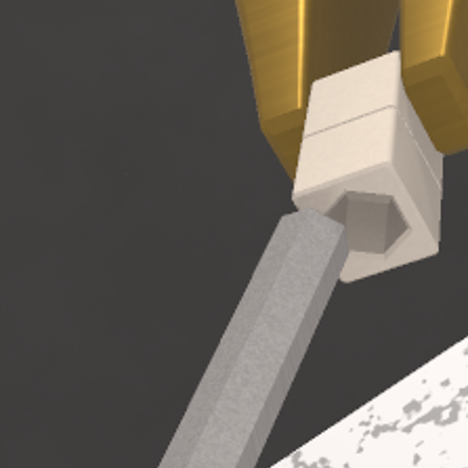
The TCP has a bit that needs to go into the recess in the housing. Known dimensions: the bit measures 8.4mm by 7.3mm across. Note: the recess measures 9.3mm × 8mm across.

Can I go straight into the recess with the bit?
No. Swing the bit's back end 13 deg right and 12 deg to the near side, pivoting on its tip. Roll it 21 deg counterclockwise, as seen from its back end. Move the bit 5.2 mm right and 0.7 mm to the near side. Then push it straight in.
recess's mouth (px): [365, 226]
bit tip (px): [317, 231]
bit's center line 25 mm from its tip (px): [234, 407]
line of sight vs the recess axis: 37 deg
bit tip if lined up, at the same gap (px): [364, 232]
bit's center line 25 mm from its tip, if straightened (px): [293, 387]
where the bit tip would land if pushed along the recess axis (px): [318, 225]
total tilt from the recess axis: 17 deg
